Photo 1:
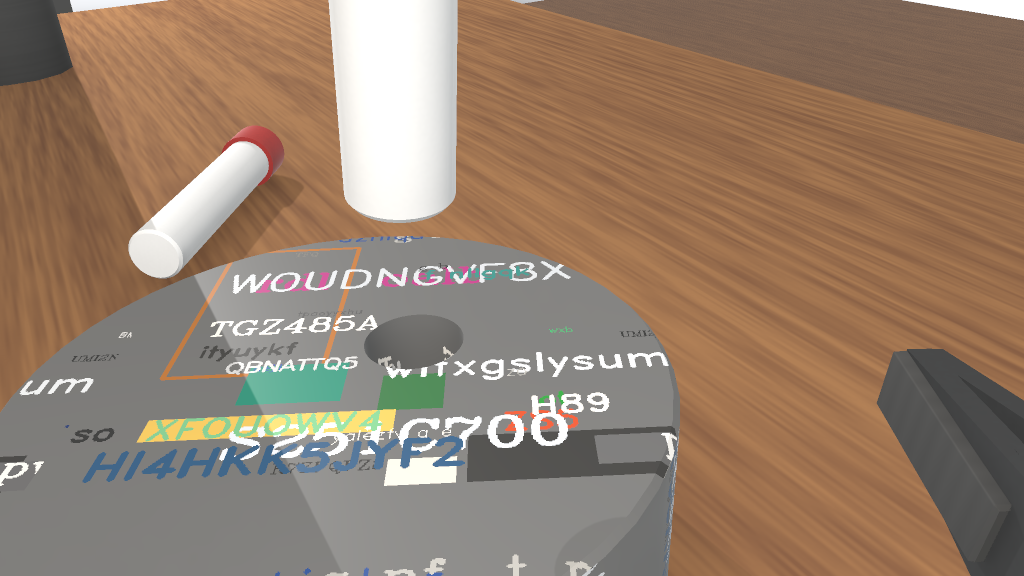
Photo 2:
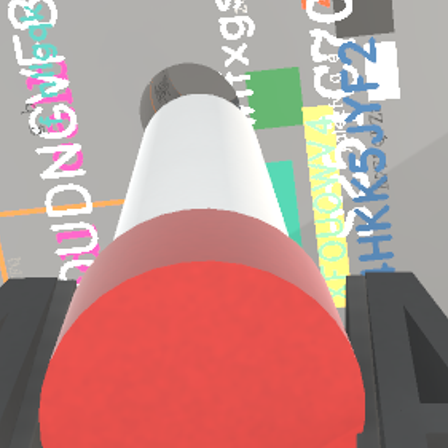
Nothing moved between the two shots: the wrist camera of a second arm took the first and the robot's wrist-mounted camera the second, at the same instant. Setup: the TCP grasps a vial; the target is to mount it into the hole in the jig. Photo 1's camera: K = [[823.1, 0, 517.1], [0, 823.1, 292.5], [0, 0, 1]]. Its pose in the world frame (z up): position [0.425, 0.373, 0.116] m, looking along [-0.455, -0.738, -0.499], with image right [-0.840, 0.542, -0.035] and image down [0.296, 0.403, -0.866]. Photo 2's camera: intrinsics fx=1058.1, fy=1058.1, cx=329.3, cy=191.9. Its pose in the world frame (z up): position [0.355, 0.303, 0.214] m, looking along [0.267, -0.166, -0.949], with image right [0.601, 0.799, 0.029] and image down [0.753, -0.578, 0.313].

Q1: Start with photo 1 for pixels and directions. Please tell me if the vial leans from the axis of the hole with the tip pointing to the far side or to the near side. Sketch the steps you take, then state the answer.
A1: If it were straight, the vial would be seen about 67° from end-on
It's seen about 61° from end-on
Its tail end leans 67 - 61 = 6° to the near side, so its tip points to the far side
Final answer: Far side
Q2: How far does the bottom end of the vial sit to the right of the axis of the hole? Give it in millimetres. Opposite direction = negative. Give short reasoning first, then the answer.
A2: Tip at (400, 197), hole at (414, 340)
Gap along the axis ≈ 28.5 mm
Pushed straight in, it lands at (418, 354)
Its miss has a component of 3.0 px right
Scale that way ≈ 5.93 px/mm
Offset = 3.0 / 5.93 = 0.5 mm
Final answer: 0.5
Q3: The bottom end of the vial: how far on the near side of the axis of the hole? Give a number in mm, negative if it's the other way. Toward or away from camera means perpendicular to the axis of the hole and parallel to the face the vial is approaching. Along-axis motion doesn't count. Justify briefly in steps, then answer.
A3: Photo 1: tip at (400, 197), hole at (414, 340)
Photo 2: tip at (200, 150), hole at (190, 112)
Let g be the gap along the axis, d the offset away from photo 1's camera, and s the offset to the right in photo 1
s ≈ 0.5 mm
In photo 1 it looks 21.6 mm out along the axis: 0.84 g + 0.54 d = 21.6
In photo 2 it looks 3.3 mm across the axis (right is positive): -0.8 d - 0.6 s = 3.3
Solving: g = 28.6 mm, d = -4.5 mm
Final answer: 4.5
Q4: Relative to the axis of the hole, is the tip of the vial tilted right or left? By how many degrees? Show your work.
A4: Tip at (400, 197)
20 mm back along its center line: (396, 68)
If it were straight, that would be at (385, 63)
The difference has a component of 10.2 px right
At about 7.34 px/mm, that's 10.2 / 7.34 = 1.4 mm
Its tail end leans asin(1.4 / 20) = 4° that way, so its tip points left
Final answer: Left, 4°
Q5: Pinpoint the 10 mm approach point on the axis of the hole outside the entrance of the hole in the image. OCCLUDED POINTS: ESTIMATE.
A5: (408, 290)
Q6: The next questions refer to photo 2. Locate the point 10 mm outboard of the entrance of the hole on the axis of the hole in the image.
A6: (184, 127)
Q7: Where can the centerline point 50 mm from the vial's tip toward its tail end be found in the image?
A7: (201, 242)
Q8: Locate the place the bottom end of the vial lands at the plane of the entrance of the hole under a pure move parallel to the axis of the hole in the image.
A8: (214, 103)
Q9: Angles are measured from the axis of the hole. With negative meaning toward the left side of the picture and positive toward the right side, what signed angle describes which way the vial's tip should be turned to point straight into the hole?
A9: +5°
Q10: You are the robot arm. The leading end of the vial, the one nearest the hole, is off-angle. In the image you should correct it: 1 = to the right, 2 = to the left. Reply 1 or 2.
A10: 1
